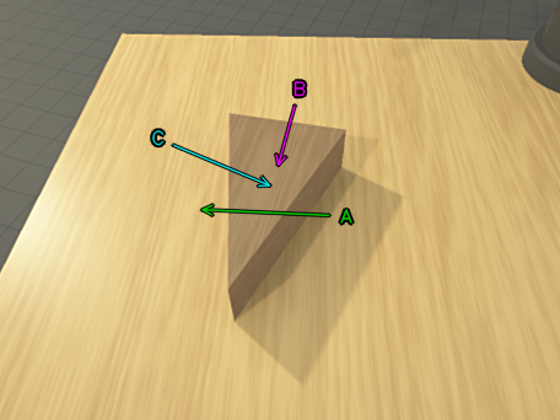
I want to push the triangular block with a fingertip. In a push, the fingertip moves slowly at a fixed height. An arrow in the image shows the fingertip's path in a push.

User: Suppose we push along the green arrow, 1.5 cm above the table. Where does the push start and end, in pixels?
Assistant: From (329, 215) to (202, 209)

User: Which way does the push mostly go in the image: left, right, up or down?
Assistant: left

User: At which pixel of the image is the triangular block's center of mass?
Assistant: (271, 185)

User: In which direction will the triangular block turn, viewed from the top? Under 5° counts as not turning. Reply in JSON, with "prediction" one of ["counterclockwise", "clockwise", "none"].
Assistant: {"prediction": "clockwise"}
